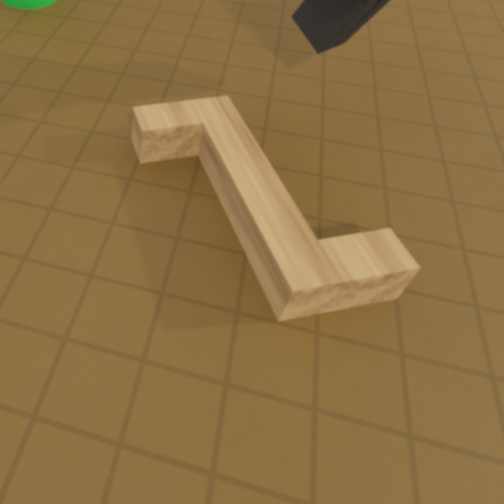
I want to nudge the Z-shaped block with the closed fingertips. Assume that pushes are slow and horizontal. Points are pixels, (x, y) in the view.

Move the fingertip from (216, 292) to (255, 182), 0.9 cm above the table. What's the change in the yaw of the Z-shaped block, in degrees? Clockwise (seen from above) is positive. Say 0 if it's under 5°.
-23
